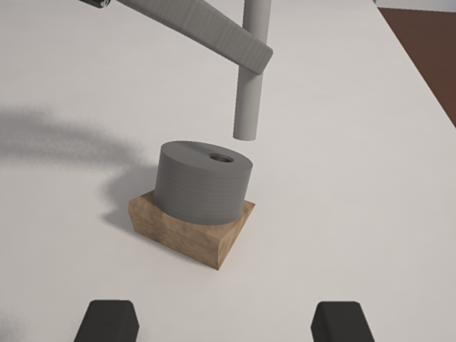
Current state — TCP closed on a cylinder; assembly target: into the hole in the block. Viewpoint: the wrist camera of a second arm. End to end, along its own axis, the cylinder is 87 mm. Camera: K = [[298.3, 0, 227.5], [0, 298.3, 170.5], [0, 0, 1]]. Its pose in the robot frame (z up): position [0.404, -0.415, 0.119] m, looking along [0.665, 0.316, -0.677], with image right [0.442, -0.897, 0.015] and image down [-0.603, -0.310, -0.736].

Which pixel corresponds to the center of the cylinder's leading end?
(244, 137)
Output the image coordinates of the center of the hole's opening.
(221, 157)
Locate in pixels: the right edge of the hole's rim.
(231, 160)
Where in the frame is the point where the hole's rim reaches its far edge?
(222, 155)
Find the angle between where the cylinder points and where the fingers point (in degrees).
65 degrees
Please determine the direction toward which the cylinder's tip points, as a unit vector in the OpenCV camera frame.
[-0.08, 0.93, 0.36]
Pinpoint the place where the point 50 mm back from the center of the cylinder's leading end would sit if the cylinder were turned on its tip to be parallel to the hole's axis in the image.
(267, 37)
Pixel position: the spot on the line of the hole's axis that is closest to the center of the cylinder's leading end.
(226, 131)
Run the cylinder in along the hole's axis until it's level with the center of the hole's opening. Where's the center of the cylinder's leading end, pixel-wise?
(237, 165)
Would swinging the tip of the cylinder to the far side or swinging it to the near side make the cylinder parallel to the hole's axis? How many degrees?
near side, 3 degrees
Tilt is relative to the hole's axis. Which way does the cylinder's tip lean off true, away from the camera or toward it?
Away
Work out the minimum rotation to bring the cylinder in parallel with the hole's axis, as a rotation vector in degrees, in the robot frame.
[5, 5, -3]
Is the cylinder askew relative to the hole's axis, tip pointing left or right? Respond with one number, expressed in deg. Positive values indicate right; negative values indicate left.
7
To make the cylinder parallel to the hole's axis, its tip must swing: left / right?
left
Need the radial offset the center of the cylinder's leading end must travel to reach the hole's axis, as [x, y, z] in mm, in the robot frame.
[3.4, 12.0, -1.7]
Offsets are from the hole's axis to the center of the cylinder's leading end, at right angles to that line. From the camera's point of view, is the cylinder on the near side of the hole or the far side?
The near side.
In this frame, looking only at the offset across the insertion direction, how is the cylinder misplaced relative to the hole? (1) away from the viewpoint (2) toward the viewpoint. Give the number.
2
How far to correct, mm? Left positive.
10 mm
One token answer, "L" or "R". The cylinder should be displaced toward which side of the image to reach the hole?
L
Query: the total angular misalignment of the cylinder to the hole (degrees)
8 degrees
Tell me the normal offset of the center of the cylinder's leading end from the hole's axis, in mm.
13 mm
